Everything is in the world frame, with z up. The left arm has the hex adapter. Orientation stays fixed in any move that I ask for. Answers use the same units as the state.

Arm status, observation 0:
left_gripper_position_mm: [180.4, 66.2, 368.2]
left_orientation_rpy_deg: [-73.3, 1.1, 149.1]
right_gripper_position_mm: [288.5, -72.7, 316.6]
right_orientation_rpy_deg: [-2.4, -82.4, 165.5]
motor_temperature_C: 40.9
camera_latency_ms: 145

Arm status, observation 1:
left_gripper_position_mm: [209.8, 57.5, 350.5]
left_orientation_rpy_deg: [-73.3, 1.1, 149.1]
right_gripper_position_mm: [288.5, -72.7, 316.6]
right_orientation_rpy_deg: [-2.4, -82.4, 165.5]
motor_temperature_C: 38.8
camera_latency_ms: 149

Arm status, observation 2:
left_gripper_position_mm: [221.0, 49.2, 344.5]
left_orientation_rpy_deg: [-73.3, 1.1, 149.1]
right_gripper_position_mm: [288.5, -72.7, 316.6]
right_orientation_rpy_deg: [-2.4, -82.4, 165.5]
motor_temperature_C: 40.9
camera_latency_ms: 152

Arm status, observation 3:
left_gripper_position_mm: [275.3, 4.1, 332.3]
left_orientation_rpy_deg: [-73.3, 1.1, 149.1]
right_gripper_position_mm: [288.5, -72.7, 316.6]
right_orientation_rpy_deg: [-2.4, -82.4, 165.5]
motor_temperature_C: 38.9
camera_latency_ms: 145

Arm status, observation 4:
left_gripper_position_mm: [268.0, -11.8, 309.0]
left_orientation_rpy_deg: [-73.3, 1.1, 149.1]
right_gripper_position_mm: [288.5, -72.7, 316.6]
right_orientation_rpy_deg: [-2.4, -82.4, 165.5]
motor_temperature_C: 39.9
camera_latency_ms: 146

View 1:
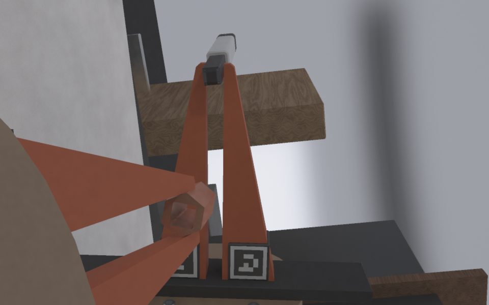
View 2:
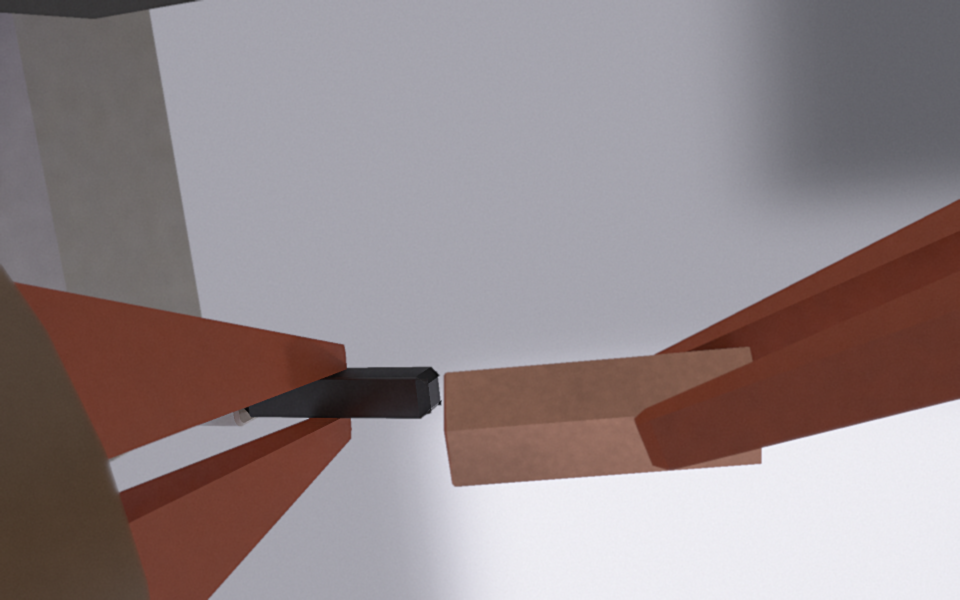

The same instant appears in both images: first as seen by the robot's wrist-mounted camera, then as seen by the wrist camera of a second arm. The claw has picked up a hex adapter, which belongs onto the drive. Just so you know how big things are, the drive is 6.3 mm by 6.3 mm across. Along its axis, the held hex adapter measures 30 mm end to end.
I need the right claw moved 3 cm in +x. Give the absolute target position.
[318.5, -72.7, 316.6]

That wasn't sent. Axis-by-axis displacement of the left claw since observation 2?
[47.0, -61.0, -35.5]
